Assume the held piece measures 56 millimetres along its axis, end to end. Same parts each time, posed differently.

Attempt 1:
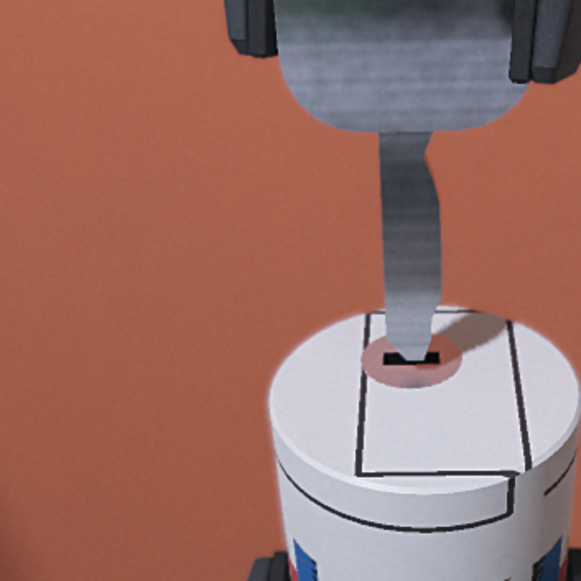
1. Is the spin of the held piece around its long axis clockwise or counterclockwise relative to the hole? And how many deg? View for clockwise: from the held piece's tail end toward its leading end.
0°
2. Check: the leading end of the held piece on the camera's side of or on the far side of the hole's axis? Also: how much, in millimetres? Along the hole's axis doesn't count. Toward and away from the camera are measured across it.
2.7 mm to the camera's side
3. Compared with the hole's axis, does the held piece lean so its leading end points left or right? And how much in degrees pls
0°

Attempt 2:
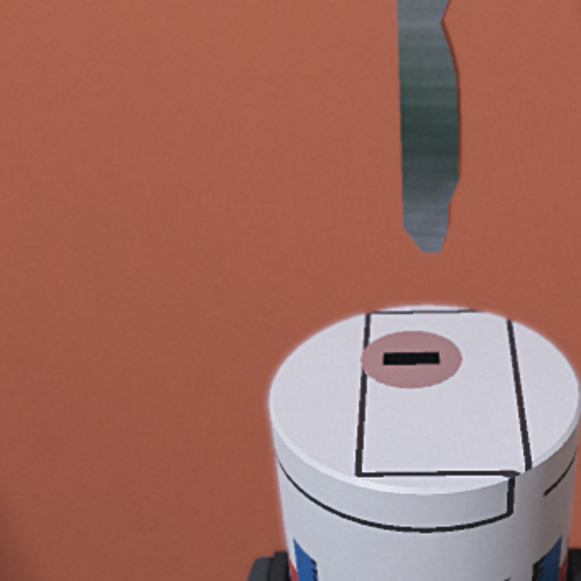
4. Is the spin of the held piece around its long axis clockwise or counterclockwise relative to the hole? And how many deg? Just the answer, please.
12° clockwise
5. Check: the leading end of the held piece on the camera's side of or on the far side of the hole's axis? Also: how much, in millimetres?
3.7 mm to the far side
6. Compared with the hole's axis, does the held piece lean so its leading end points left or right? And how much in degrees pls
0°

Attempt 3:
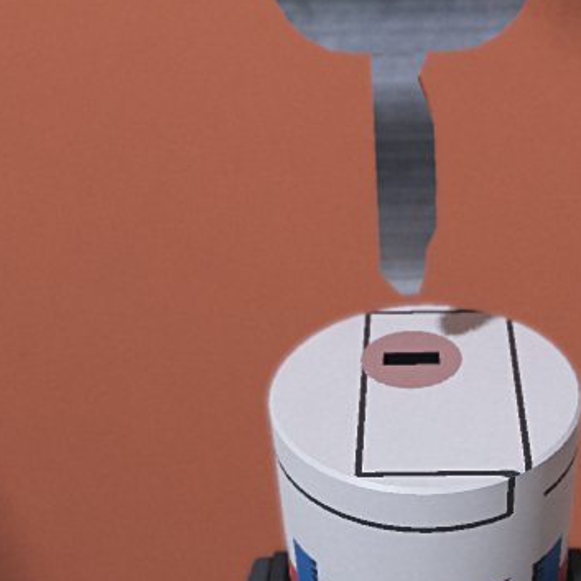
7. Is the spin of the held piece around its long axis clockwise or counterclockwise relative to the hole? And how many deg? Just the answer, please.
0°
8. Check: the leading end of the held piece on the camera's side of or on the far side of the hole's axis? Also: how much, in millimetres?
0.0 mm
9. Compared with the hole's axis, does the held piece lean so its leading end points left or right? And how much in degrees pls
0°

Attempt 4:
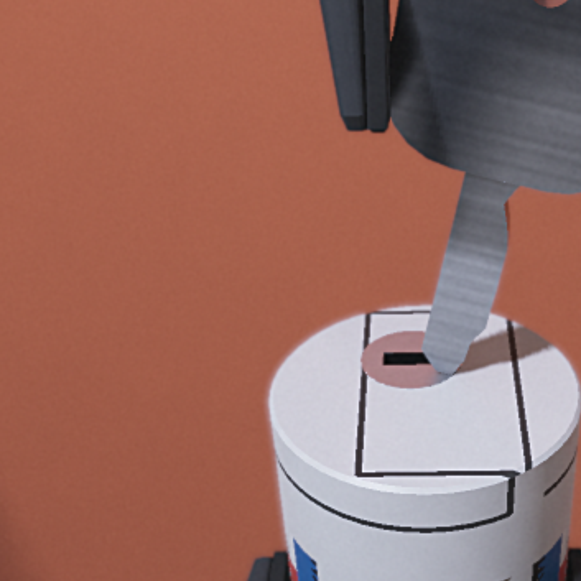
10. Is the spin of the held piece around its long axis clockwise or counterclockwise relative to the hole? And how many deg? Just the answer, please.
10° clockwise
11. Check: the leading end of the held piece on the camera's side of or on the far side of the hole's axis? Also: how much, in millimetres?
2.5 mm to the camera's side
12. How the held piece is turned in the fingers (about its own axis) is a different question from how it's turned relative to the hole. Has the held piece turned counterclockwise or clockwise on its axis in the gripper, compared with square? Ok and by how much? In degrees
10° clockwise
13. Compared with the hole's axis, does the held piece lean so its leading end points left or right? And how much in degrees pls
11° left

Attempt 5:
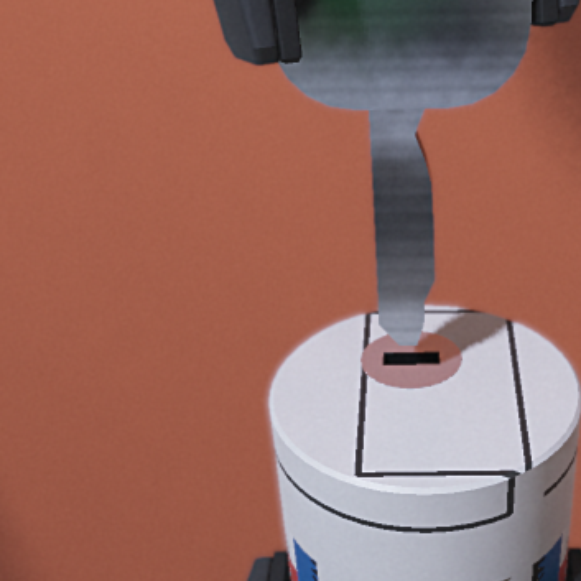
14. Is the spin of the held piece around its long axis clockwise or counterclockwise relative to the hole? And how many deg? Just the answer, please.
1° clockwise
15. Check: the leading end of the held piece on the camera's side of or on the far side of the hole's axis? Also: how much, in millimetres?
3.1 mm to the camera's side
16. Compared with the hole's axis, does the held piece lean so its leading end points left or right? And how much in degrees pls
0°

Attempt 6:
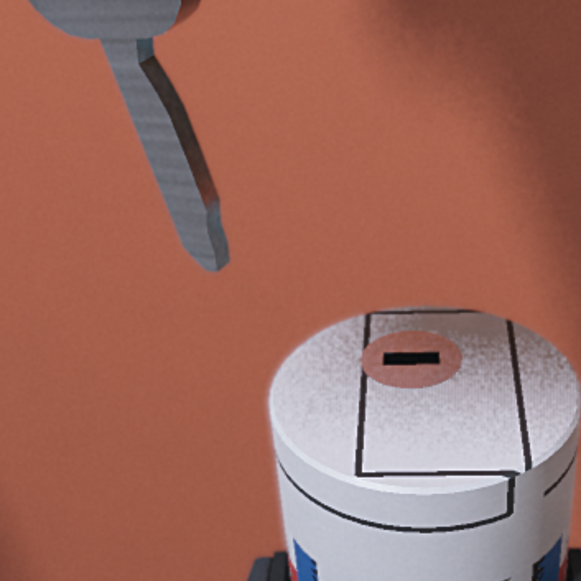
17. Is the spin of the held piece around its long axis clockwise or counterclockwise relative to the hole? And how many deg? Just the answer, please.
33° clockwise
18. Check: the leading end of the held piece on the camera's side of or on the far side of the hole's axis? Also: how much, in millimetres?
5.6 mm to the far side
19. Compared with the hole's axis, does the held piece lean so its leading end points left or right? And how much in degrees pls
12° right
